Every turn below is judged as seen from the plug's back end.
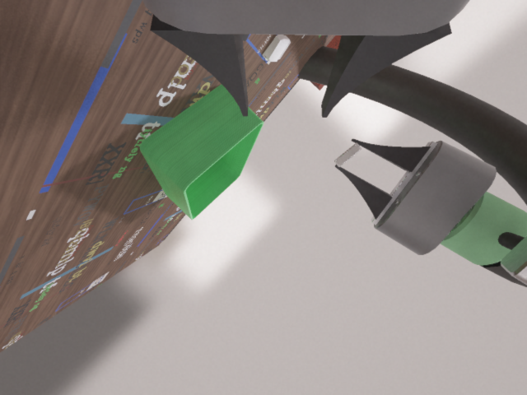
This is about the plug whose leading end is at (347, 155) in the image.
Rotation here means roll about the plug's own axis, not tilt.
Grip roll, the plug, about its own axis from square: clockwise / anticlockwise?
Anticlockwise

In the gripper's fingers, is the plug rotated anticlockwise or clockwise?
Anticlockwise
